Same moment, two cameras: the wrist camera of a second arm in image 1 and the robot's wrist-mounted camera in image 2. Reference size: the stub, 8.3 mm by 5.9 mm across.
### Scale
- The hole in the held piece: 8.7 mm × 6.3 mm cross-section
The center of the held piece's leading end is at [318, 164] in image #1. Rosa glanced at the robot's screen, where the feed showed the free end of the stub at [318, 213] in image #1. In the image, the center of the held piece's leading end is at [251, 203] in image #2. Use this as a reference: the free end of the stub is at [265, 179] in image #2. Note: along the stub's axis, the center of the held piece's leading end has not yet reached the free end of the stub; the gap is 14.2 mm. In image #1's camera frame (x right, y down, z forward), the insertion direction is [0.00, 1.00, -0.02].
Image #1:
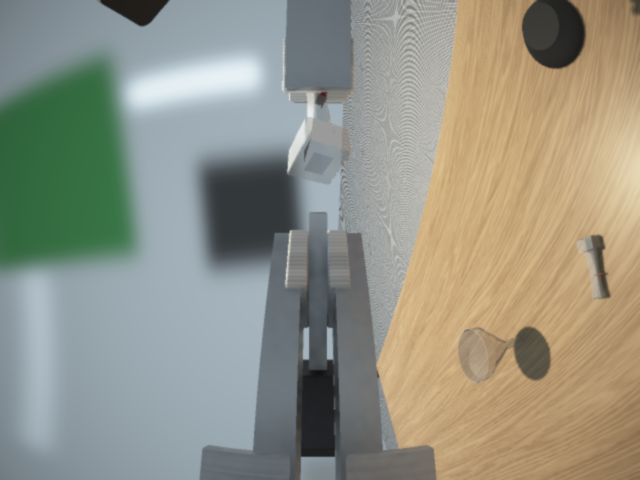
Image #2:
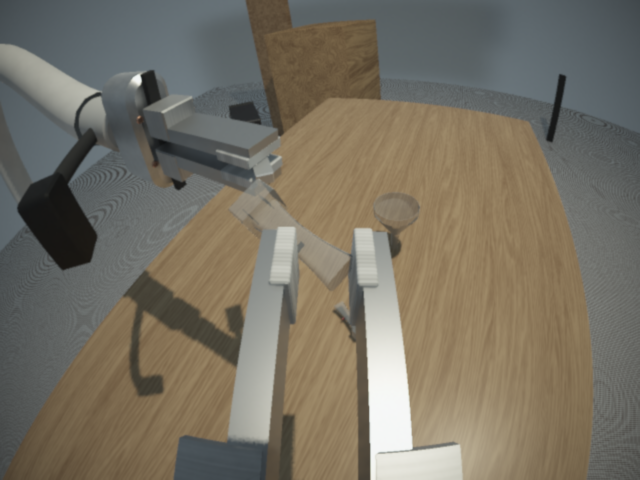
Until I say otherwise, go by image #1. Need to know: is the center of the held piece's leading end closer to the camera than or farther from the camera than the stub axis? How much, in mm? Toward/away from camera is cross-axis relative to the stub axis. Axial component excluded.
closer, 9 mm
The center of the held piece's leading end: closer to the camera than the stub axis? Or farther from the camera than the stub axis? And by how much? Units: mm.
closer, 9 mm
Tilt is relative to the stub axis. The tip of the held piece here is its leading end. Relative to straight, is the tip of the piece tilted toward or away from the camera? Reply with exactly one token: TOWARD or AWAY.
TOWARD
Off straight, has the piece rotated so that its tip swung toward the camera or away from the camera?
Toward the camera
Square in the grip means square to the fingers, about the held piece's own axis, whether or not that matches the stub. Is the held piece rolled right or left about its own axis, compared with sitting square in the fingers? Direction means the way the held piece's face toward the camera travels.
right
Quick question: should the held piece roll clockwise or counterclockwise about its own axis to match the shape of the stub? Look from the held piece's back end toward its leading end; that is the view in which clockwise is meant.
clockwise
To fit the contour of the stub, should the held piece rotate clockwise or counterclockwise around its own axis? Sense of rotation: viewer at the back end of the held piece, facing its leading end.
clockwise
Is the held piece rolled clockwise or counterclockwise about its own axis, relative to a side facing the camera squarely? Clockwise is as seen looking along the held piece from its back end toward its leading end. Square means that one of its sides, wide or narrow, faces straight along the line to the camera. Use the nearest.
counterclockwise
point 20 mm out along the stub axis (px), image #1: [318, 155]
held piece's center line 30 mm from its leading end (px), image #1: [317, 106]
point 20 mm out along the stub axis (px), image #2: [275, 206]
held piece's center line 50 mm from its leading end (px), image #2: [341, 273]
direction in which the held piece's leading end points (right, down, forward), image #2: [-0.70, -0.52, 0.49]
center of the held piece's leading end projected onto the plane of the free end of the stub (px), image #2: [246, 184]
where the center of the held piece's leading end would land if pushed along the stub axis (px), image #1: [318, 209]
